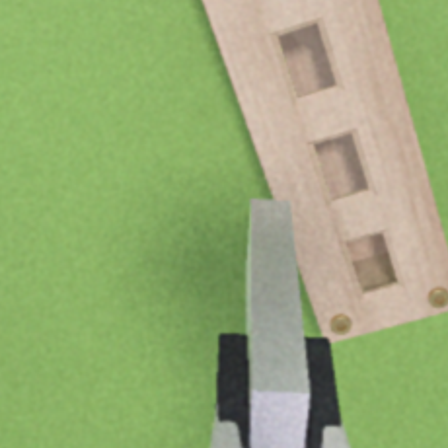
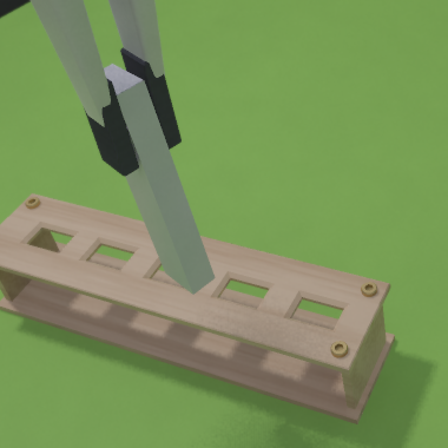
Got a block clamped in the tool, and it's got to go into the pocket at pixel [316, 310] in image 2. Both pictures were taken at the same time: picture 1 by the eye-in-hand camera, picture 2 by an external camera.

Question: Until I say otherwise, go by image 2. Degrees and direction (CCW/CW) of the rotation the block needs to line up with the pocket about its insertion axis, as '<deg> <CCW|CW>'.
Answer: 22 CCW
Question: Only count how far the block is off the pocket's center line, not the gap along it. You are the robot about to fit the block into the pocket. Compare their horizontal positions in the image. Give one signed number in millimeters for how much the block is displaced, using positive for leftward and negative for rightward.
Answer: +35.9 mm
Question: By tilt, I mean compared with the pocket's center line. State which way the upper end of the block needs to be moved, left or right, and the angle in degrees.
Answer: Right, 2 degrees
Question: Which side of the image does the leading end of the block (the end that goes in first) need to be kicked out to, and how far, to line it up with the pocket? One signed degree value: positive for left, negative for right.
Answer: 2°
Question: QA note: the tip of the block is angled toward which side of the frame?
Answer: Right
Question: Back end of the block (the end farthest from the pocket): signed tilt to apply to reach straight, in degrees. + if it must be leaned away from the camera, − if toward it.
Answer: -3°
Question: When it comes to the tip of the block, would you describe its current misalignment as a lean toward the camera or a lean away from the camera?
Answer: Toward
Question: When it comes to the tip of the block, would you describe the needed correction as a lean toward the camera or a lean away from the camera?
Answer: Away
